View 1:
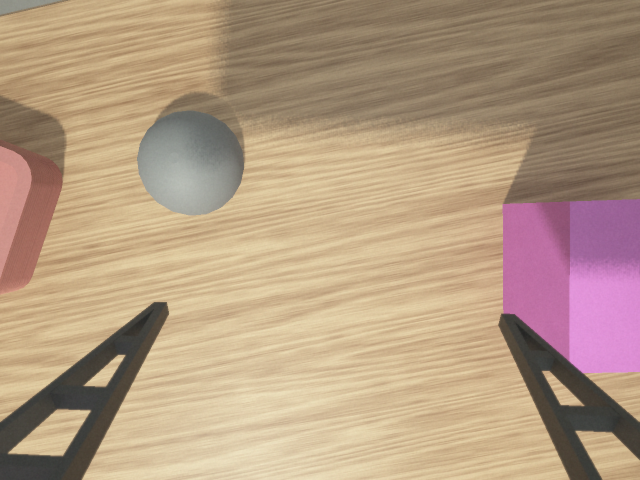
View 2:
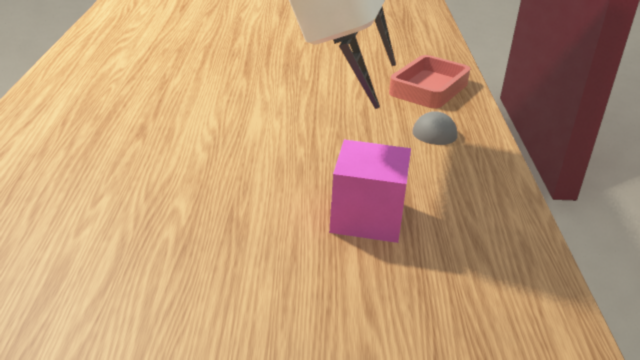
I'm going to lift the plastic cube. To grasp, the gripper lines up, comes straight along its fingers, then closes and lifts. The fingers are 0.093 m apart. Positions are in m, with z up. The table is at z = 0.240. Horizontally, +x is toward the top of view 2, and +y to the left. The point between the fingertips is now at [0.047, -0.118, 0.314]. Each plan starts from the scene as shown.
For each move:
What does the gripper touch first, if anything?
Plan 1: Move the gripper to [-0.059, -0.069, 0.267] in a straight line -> The plastic cube
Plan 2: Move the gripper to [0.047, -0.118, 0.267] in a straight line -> Nothing
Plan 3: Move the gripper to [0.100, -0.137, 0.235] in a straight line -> The table
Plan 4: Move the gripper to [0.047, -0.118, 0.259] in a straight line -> Nothing
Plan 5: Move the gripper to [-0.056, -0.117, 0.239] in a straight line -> The plastic cube
